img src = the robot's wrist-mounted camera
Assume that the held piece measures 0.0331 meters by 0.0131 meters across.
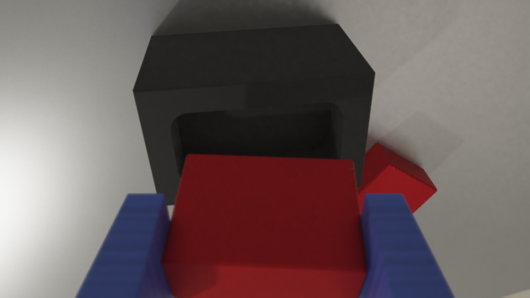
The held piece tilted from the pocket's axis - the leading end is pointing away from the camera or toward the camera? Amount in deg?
Toward, 10 degrees
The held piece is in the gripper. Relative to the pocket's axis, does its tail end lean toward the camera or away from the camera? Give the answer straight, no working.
Away
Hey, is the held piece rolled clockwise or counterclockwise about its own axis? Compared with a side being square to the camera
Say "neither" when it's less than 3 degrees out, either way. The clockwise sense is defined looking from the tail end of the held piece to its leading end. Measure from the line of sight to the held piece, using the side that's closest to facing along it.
neither
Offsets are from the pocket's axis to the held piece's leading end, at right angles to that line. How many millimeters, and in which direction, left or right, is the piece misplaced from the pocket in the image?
1.0 mm, right
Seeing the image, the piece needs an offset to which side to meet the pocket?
The left
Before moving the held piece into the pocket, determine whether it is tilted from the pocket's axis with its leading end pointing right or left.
Right
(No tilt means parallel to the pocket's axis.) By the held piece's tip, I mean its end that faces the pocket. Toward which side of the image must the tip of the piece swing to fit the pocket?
Left
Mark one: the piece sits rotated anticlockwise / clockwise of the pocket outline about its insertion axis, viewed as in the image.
clockwise
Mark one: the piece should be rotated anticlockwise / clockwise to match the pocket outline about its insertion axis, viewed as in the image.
anticlockwise
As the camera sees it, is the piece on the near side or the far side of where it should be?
the near side
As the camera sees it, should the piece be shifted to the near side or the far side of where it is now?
the far side
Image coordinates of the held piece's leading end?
(269, 177)
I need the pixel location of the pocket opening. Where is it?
(259, 145)
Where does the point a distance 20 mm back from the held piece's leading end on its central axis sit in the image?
(264, 264)
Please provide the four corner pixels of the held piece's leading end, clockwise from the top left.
(188, 153), (351, 159), (343, 198), (195, 192)
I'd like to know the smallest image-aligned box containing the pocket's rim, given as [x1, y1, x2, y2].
[167, 101, 345, 186]
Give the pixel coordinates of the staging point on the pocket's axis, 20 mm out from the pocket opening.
(268, 200)
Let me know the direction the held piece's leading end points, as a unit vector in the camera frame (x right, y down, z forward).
[0.05, -0.71, 0.70]
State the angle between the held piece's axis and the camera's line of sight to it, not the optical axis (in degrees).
49 degrees
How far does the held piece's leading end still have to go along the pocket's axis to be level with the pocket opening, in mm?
15.7 mm
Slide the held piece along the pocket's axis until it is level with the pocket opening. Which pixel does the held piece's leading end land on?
(262, 136)
